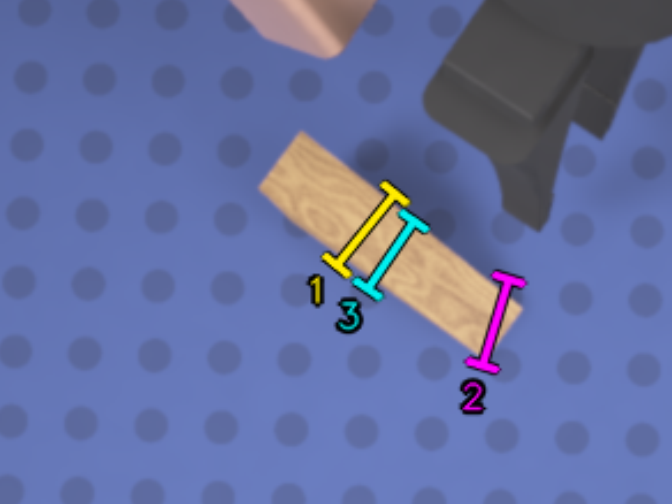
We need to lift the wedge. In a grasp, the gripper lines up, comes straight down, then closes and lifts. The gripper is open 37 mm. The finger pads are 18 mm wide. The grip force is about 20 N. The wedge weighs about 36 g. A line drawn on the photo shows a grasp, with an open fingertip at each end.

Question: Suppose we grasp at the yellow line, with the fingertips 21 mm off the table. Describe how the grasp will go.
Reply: It's held firmly, and lifts cleanly.
